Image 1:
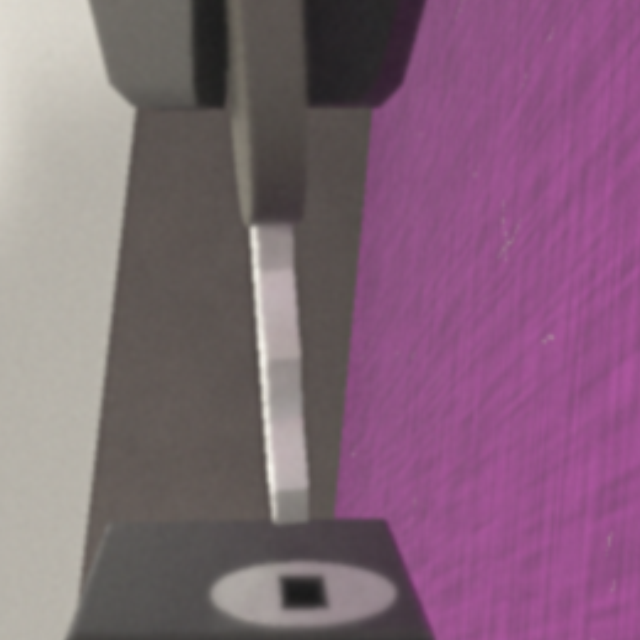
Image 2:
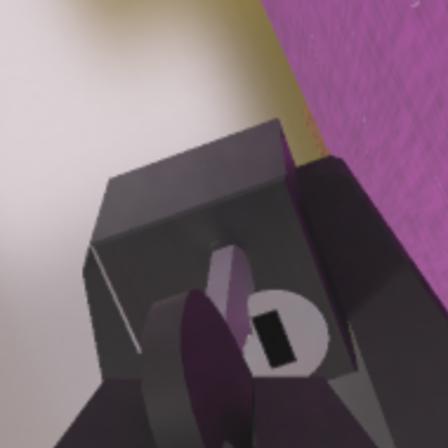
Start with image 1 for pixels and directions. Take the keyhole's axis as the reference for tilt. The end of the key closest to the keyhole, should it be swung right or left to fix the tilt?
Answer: It should be swung left.

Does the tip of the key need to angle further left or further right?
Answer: Further left

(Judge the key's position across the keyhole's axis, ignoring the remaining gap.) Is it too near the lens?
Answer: No

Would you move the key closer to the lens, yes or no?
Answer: Yes

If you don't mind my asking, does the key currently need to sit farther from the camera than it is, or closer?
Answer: closer

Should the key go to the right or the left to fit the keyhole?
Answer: It should go to the right.

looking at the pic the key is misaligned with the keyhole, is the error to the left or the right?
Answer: to the left

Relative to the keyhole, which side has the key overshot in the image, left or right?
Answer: Left
